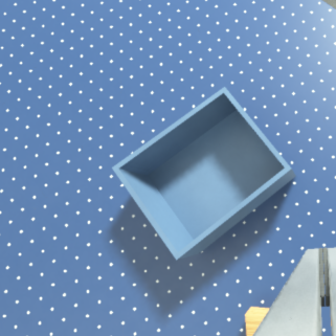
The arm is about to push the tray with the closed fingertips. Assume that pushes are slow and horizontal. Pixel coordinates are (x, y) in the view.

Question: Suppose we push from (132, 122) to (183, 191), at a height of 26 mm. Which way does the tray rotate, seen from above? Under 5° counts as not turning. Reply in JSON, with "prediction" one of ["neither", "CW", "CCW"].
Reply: {"prediction": "CCW"}
